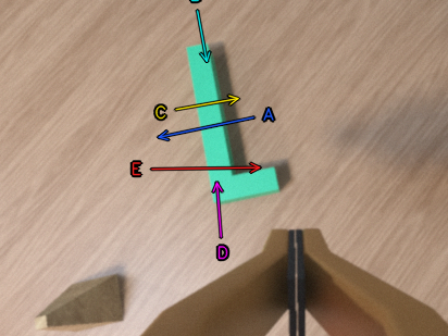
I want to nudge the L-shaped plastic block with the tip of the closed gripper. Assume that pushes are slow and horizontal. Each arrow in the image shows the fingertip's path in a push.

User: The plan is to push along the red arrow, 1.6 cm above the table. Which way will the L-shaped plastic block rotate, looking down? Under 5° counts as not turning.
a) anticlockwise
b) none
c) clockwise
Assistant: a

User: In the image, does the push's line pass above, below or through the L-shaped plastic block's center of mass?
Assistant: Below it
